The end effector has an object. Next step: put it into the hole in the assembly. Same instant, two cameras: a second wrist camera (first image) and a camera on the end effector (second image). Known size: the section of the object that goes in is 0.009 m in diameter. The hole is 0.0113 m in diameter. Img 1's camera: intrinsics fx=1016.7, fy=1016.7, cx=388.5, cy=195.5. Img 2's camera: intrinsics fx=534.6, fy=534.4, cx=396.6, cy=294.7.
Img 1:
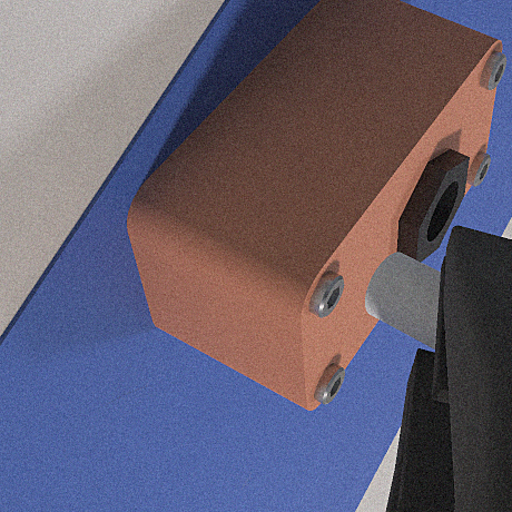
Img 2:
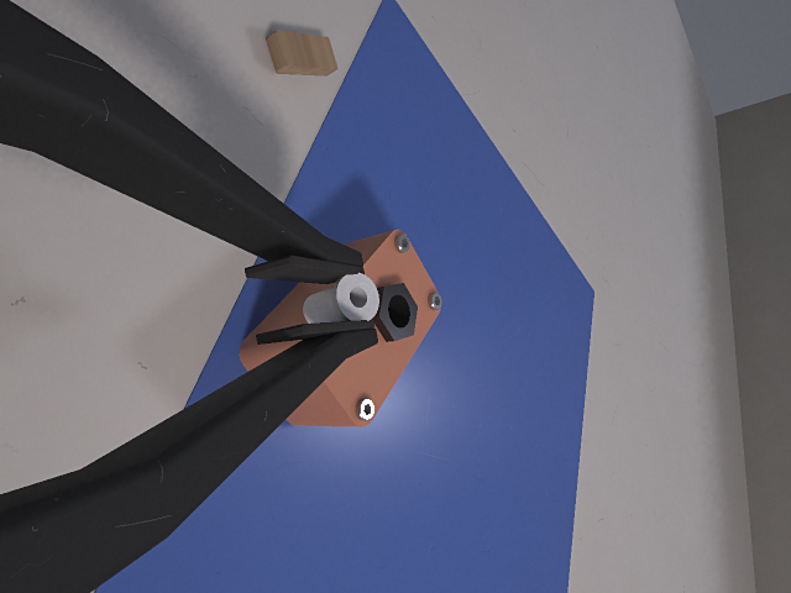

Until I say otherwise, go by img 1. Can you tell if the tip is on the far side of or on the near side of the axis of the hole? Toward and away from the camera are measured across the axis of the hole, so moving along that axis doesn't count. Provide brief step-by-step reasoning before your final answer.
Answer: Img 1: tip at (386, 283), hole at (442, 211)
Img 2: tip at (318, 310), hole at (399, 311)
Let g be the gap along the axis, d the offset away from img 1's camera, and s the offset downward in img 1
s ≈ 13.2 mm
In img 1 it looks -2.8 mm out along the axis: 0.97 g + 0.24 d - 0.01 s = -2.8
In img 2 it looks -21.1 mm out along the axis: 0.78 g + 0.58 d - 0.24 s = -21.1
Solving: g = 7.3 mm, d = -40.8 mm
So: near side

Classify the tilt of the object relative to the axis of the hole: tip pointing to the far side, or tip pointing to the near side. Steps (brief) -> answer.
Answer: If it were straight, the object would be seen about 75° from end-on
It's seen about 63° from end-on
Its back end leans 75 - 63 = 12° to the near side, so its tip points to the far side
So: far side
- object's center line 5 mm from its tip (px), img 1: (417, 299)
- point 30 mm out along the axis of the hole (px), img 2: (476, 299)
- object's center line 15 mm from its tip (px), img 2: (349, 300)
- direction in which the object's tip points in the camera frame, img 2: [-0.62, 0.19, 0.76]
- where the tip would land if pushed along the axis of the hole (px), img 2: (299, 314)
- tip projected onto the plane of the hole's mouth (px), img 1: (337, 259)
